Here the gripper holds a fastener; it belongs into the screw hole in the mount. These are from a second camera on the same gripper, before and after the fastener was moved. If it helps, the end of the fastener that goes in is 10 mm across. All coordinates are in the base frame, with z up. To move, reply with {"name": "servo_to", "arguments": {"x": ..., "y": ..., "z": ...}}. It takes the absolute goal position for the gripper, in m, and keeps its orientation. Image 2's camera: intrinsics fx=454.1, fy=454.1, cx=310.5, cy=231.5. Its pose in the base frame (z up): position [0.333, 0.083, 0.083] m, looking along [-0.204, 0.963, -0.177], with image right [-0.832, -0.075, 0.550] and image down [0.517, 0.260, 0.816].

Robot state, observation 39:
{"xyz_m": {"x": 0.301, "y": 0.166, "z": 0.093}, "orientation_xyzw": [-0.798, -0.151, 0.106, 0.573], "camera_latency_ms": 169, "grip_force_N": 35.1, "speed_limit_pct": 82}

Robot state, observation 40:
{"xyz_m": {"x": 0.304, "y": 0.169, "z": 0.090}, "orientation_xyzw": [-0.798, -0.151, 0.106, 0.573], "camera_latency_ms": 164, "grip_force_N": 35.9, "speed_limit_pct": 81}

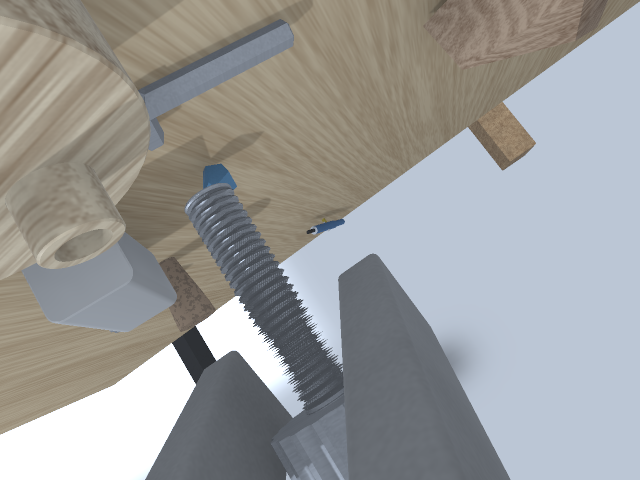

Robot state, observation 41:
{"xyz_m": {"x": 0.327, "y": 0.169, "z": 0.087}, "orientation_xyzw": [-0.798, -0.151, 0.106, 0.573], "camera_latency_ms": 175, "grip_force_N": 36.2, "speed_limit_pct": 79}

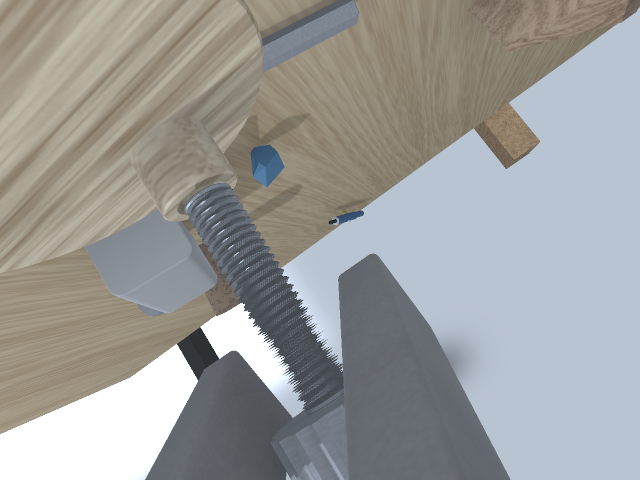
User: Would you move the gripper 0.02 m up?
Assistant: {"name": "servo_to", "arguments": {"x": 0.327, "y": 0.169, "z": 0.107}}
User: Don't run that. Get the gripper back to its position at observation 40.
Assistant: {"name": "servo_to", "arguments": {"x": 0.304, "y": 0.169, "z": 0.090}}
